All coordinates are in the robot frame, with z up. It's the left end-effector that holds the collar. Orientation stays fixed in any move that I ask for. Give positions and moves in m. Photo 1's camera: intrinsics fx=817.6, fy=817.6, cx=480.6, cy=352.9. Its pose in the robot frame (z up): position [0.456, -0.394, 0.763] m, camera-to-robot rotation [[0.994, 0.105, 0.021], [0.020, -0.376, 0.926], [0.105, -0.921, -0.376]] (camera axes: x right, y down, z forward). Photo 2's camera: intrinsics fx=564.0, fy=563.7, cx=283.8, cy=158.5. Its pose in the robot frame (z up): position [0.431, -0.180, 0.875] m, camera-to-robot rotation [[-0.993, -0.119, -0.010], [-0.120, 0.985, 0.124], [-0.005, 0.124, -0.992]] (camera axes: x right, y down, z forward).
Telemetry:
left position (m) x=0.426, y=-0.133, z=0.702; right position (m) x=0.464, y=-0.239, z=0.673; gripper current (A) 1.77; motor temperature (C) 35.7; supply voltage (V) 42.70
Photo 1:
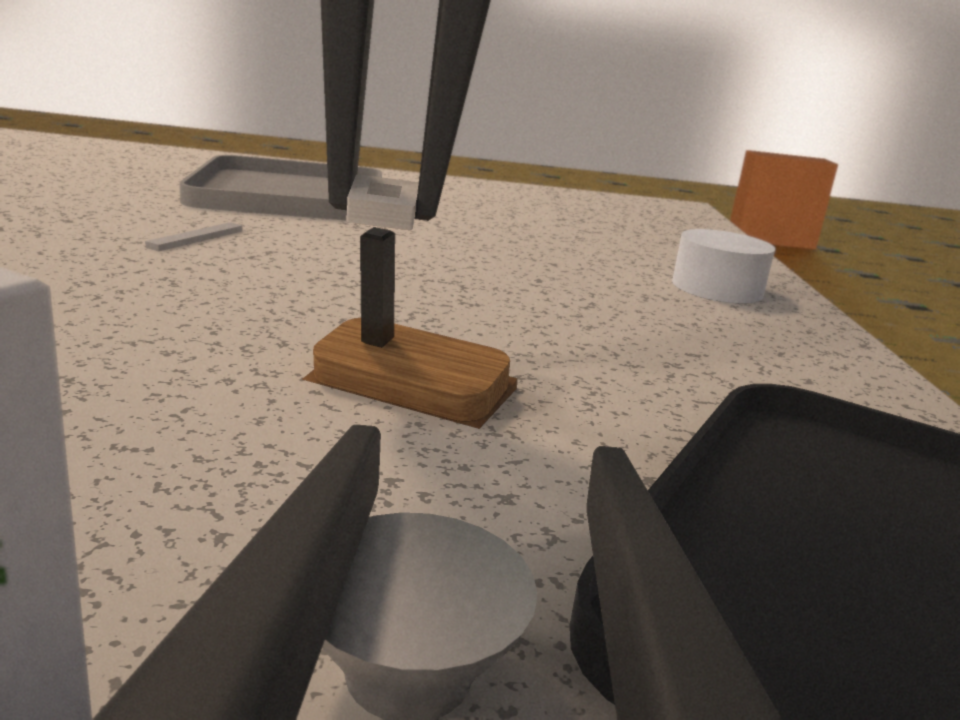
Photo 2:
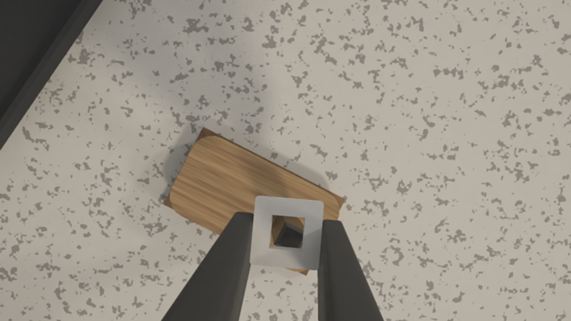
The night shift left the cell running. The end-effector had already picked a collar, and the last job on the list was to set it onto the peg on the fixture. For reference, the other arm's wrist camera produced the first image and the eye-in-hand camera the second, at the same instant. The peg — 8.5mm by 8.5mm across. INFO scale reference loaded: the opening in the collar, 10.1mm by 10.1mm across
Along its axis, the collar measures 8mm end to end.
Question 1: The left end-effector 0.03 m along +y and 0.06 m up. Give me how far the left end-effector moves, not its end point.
x=0.000, y=0.030, z=0.060
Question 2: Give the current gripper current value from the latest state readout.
1.77 A
